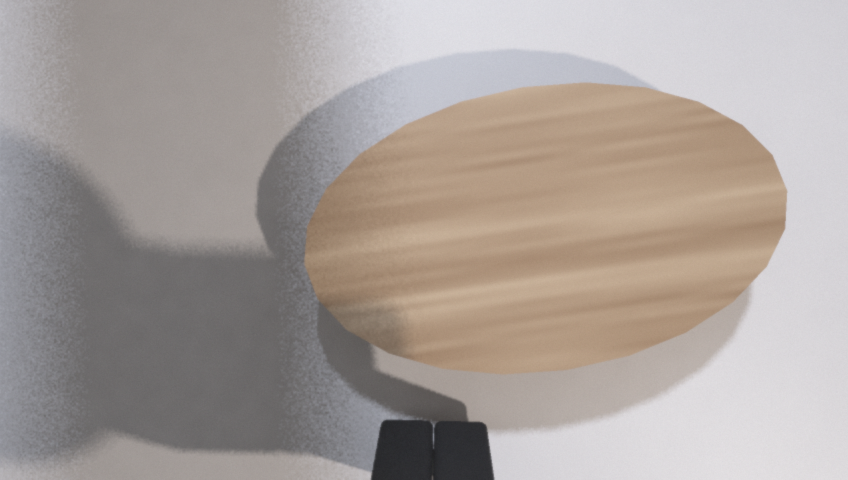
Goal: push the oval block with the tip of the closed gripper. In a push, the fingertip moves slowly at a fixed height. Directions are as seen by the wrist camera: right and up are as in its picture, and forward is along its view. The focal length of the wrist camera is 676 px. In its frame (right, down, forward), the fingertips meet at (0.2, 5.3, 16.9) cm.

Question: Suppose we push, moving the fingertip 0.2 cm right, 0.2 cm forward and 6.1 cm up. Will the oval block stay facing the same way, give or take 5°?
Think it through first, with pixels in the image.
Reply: The push goes from (433, 451) to (439, 206).
In the image, it goes mostly up.
The center of mass is at (537, 229). Projected to the push's height, it's at (533, 231).
The push's line passes left of the center of mass.
Pushing up, left of the center of mass, turns it clockwise.
Answer: No

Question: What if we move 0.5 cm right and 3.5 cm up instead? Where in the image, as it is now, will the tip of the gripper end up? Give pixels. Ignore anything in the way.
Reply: (451, 310)

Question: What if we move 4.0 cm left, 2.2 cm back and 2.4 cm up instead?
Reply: (248, 371)
